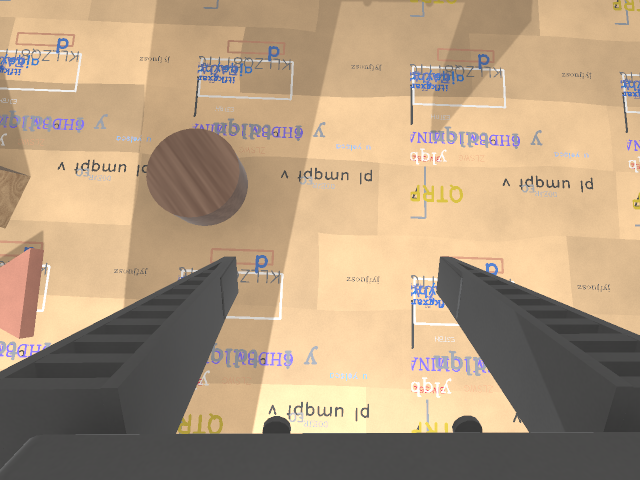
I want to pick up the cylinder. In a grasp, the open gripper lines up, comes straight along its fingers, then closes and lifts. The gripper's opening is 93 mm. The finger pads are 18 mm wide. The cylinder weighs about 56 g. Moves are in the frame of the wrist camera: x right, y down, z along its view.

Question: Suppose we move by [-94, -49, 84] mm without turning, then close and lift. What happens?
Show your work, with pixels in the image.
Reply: Open fingertips: [131, 192] and [263, 192]
Their height above the table: 19 mm
Way in: clear.
The fingers overlap it by 17 mm from their tips.
Width at the pads: 61 mm
Once gripped, the pads press on it about 5° from head-on.
Weight: about 56 g
Center of mass: [200, 179]
The pads can hold that.
Answer: It's held firmly, and lifts cleanly.

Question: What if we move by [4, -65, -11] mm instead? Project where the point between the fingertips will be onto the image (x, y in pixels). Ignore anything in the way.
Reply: [349, 127]

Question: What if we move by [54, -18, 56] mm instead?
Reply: [419, 236]

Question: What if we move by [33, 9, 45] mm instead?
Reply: [389, 282]

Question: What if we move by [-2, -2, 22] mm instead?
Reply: [332, 267]

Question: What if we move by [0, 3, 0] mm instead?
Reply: [337, 282]

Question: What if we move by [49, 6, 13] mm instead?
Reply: [434, 284]

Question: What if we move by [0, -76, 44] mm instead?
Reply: [334, 137]
